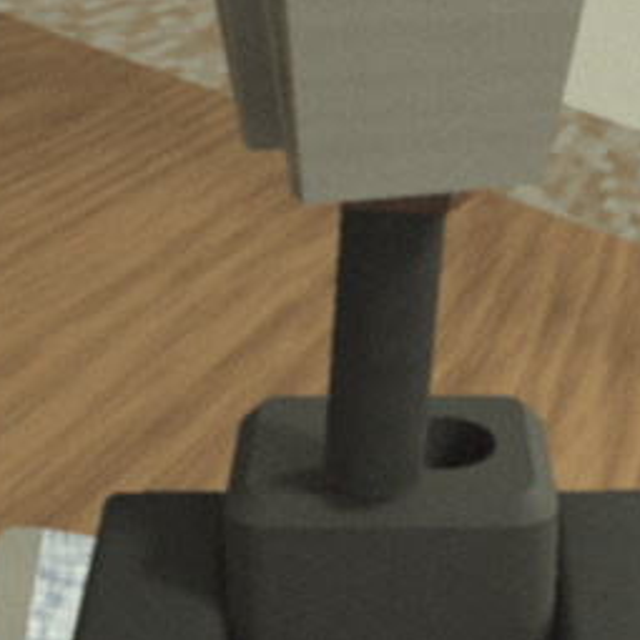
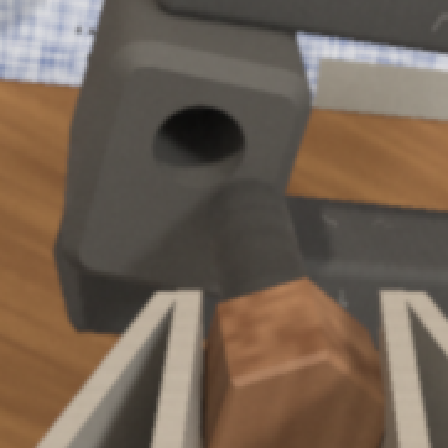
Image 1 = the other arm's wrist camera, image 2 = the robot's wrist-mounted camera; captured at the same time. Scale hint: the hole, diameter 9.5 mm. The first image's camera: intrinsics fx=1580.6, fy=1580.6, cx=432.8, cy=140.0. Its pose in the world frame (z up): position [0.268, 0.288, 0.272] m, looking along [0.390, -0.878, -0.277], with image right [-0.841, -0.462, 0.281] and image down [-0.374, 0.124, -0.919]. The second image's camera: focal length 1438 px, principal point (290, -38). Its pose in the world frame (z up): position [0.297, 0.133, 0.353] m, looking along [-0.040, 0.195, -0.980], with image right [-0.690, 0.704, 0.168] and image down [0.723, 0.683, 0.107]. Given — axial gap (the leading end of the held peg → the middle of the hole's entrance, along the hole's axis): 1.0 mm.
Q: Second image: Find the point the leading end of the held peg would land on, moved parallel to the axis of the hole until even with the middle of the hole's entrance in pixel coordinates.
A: (245, 209)
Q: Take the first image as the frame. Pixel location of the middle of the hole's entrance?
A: (442, 442)
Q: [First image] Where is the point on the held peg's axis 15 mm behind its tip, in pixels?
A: (385, 306)
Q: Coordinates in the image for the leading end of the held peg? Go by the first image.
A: (372, 470)
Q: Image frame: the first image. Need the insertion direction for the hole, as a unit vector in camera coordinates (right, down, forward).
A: [-0.01, 0.95, 0.30]
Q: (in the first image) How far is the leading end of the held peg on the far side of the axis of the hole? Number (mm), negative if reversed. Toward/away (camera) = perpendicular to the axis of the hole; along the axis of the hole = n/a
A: -6.7
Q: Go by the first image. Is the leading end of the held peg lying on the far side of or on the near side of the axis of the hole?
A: near side
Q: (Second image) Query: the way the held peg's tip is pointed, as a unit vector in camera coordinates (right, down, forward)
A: [-0.14, -0.31, 0.94]
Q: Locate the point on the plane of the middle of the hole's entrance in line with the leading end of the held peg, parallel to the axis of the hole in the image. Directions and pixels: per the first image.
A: (372, 481)
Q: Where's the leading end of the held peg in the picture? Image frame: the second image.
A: (246, 214)
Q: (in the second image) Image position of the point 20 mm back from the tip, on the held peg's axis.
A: (272, 318)
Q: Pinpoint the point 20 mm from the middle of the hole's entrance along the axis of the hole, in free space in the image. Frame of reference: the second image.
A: (209, 255)
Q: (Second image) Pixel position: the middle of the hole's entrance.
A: (199, 147)
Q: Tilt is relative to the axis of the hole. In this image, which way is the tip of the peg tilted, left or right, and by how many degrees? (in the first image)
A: Left, 4 degrees
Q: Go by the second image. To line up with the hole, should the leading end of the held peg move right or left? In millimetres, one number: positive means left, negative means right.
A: 4.0
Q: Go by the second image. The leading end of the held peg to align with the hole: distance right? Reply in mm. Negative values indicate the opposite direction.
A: -4.0
